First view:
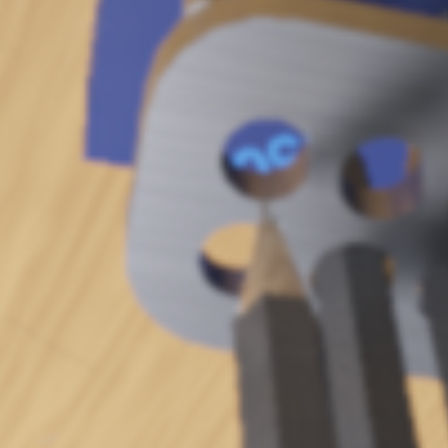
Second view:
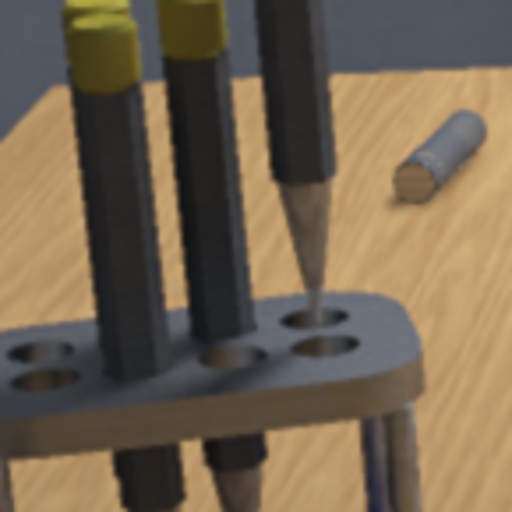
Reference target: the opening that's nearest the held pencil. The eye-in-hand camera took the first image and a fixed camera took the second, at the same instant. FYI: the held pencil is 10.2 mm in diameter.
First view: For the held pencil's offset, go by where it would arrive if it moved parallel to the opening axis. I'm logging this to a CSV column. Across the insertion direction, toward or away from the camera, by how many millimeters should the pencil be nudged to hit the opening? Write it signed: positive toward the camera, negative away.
4
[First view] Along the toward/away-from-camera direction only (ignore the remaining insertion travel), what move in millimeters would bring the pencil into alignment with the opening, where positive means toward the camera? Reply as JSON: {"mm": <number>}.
{"mm": 4}
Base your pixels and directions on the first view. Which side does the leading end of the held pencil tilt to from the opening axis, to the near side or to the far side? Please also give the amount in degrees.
0°
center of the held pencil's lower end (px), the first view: (264, 203)
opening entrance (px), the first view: (266, 160)
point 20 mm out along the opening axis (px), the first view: (277, 267)
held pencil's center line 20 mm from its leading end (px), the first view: (276, 311)
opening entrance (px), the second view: (325, 346)
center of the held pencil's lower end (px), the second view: (317, 322)
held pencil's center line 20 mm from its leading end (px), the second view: (305, 194)
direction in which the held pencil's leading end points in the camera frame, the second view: [0.09, 0.92, 0.38]
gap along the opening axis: 0.3 cm
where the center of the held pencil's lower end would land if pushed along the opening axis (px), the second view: (318, 339)
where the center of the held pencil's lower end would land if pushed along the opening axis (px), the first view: (263, 189)
